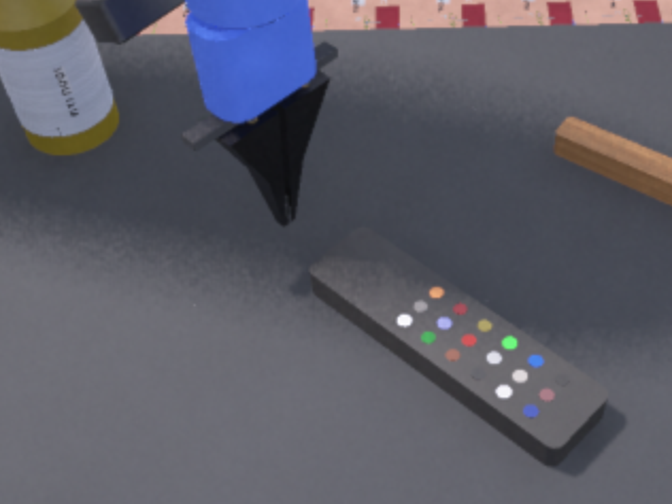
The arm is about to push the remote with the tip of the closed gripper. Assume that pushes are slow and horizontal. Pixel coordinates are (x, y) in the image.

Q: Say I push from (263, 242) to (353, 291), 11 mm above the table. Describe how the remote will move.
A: It slides along with almost no turn.
